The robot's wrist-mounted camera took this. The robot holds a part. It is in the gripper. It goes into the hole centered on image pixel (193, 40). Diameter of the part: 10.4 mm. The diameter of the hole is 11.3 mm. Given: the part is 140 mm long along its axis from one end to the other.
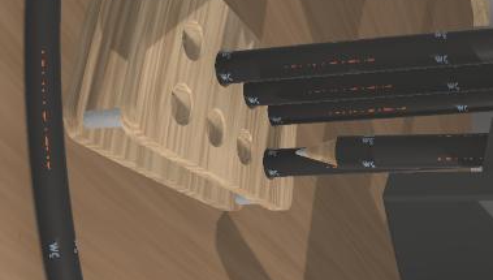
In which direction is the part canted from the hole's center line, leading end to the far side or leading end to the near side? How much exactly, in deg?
Near side, 1°
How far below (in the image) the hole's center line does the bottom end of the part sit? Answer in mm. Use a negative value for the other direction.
37
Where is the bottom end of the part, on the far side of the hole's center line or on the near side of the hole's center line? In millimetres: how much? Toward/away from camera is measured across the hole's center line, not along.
Far side, 21 mm
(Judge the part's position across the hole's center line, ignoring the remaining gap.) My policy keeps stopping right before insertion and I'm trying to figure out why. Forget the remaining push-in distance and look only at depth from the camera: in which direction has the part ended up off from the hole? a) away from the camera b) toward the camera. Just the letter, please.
a
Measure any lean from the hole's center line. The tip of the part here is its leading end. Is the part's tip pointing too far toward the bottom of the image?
No
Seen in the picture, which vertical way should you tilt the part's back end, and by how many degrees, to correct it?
Up, 2°
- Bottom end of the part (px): (296, 152)
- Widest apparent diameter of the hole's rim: 38 px
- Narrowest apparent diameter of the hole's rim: 19 px
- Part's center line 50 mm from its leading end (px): (449, 150)
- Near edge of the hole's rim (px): (183, 39)
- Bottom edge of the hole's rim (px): (194, 59)
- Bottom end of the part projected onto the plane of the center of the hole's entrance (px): (235, 155)
